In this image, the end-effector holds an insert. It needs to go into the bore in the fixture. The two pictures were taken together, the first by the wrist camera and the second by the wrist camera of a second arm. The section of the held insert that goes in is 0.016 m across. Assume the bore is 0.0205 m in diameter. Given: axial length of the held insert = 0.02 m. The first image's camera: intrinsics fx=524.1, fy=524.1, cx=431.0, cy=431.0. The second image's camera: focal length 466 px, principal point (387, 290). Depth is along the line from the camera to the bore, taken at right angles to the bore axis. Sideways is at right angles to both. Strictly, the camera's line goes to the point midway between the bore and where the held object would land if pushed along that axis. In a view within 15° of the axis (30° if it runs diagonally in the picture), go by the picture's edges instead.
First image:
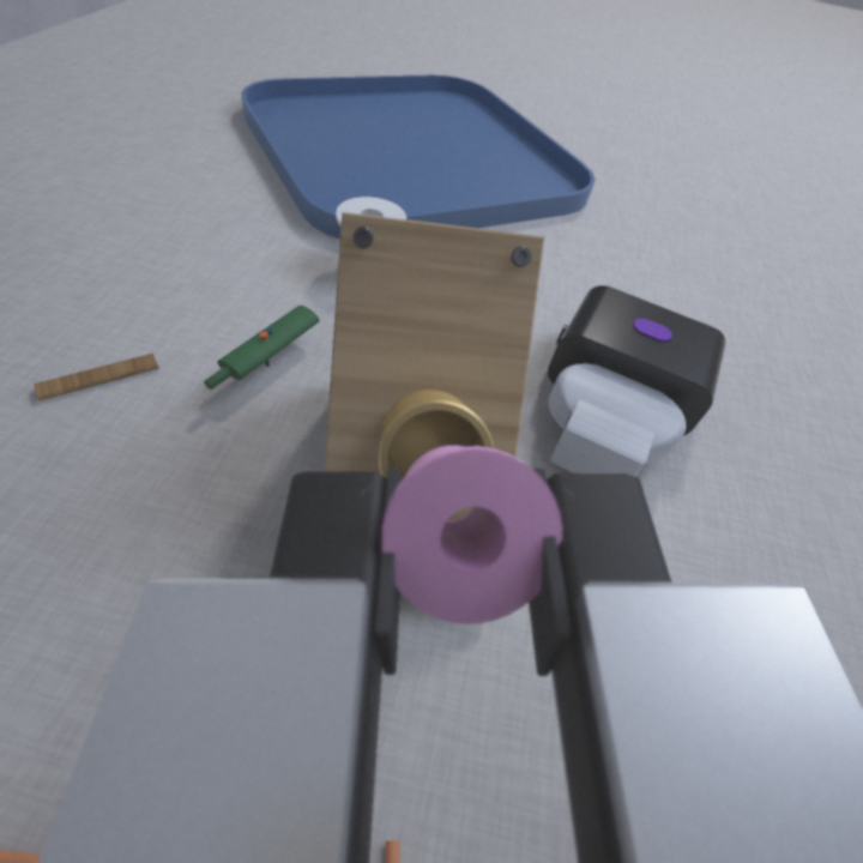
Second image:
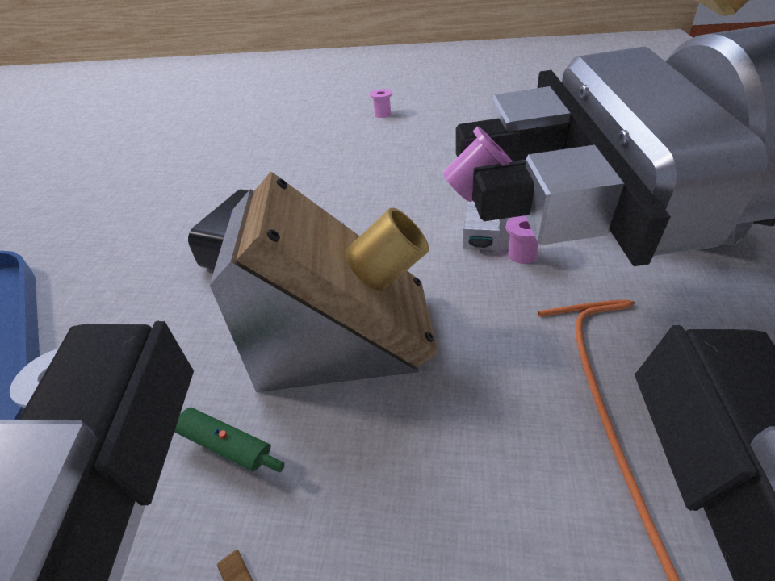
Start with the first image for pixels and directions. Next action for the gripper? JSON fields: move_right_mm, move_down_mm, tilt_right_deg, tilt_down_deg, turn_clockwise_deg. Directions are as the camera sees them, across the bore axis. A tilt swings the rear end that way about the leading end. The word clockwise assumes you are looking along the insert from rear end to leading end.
{"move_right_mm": -0.1, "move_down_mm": -0.1, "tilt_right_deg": -1, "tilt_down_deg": 2, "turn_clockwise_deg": 0}
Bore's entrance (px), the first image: (437, 459)
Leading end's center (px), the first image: (452, 496)
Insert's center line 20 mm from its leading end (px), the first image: (473, 537)
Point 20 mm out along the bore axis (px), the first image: (447, 485)
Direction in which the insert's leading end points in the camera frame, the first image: [-0.09, -0.13, 0.99]
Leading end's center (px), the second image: (457, 186)
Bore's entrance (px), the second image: (409, 229)
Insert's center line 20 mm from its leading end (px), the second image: (496, 148)
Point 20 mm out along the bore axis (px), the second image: (445, 197)
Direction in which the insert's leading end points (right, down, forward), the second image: [-0.66, 0.61, 0.43]
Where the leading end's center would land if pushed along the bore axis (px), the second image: (409, 229)
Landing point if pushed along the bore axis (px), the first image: (437, 459)

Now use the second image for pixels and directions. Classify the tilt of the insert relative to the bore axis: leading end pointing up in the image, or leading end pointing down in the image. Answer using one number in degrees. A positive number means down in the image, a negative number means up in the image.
2
